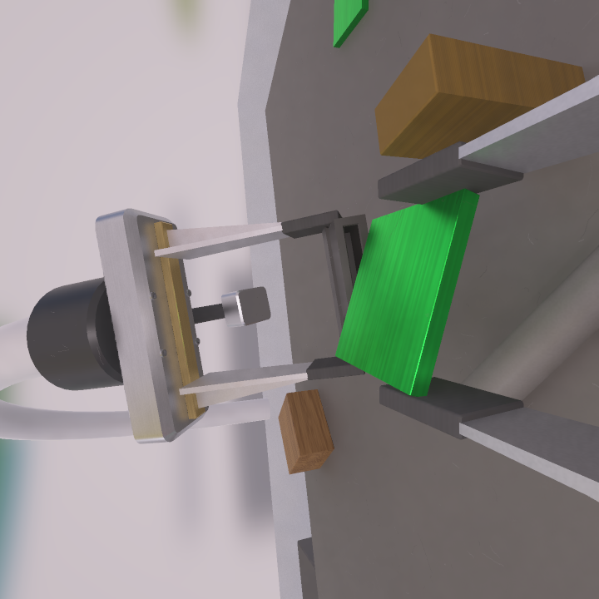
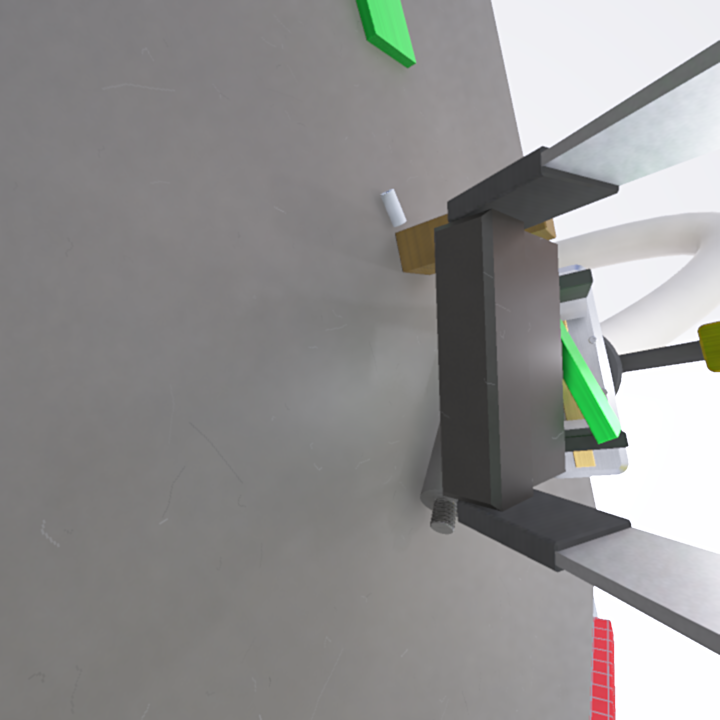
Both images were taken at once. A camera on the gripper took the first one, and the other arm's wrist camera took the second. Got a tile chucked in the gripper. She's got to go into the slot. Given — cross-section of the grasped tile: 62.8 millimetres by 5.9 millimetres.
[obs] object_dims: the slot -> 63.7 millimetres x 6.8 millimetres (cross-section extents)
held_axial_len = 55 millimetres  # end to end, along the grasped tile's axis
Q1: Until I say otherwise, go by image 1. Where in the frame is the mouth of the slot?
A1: [361, 291]
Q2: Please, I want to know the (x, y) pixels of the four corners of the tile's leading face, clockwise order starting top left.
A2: [372, 219], [383, 224], [346, 358], [334, 355]
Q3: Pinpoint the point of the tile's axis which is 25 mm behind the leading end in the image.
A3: [390, 290]
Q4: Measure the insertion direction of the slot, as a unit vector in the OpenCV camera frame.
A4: [-0.03, -0.02, 1.00]
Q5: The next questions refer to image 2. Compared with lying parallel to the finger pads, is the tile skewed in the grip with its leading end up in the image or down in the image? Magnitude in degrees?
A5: 2° up
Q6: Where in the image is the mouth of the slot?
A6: [538, 358]
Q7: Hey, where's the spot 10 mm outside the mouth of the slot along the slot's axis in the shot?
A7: [551, 357]
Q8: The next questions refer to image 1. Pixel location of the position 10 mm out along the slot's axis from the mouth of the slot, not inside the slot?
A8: [366, 291]
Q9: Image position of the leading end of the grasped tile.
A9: [359, 289]
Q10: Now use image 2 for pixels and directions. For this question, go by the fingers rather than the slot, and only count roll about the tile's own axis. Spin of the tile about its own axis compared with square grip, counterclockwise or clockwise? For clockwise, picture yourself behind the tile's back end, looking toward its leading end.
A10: clockwise
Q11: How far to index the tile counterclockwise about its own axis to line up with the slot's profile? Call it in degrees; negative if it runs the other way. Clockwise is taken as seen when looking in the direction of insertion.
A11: 26
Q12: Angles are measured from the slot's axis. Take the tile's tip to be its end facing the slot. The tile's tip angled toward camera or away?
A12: toward
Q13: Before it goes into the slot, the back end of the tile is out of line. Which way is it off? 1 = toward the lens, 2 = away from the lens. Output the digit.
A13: 2
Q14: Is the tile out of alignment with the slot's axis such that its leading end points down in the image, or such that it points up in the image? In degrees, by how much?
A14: 5° up
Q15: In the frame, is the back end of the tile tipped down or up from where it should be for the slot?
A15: down
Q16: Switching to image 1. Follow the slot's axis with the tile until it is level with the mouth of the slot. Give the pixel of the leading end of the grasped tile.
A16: [355, 289]
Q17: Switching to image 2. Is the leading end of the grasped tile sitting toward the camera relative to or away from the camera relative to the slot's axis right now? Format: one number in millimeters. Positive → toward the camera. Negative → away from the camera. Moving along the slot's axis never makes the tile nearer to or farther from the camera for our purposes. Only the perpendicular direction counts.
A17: 2.9
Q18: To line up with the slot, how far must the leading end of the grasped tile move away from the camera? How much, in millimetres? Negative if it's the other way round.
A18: 2.9
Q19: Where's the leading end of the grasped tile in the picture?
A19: [559, 352]
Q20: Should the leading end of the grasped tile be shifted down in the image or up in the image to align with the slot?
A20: down
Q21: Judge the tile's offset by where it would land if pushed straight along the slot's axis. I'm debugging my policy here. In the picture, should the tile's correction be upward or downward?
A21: Downward
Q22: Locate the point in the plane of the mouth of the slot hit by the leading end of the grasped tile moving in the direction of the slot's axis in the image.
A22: [546, 353]
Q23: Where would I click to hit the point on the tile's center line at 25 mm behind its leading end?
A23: [568, 358]
